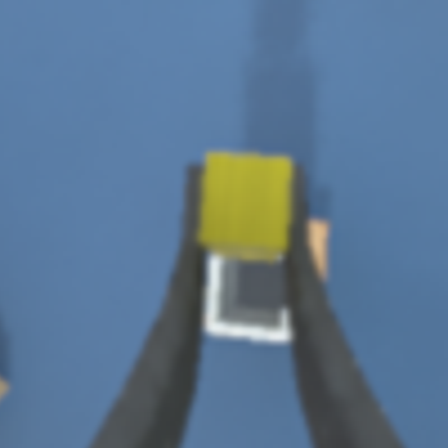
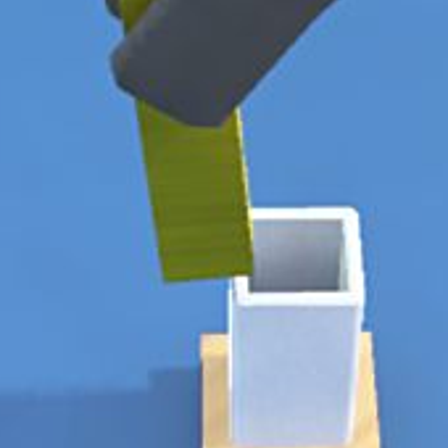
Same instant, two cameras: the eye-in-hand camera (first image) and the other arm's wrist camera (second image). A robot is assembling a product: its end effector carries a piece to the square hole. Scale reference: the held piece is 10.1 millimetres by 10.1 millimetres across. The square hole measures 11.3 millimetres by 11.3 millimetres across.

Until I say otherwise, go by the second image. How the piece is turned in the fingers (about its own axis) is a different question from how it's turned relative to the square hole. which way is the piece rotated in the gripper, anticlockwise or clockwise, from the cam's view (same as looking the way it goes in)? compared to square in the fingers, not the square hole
clockwise
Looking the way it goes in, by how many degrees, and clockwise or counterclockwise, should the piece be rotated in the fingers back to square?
It should be rotated 4° counterclockwise back to square.
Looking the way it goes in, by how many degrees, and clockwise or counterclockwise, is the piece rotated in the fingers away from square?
It's rotated 4° clockwise away from square.
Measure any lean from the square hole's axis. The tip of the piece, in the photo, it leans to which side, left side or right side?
right
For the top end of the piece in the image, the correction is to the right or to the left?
right
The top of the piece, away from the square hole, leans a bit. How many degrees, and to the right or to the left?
6° to the left
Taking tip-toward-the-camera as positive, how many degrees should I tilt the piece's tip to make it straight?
-7 degrees
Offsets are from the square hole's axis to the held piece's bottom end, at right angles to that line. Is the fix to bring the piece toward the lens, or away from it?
Away from the lens, 1.9 mm.
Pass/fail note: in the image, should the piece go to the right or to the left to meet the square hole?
To the right
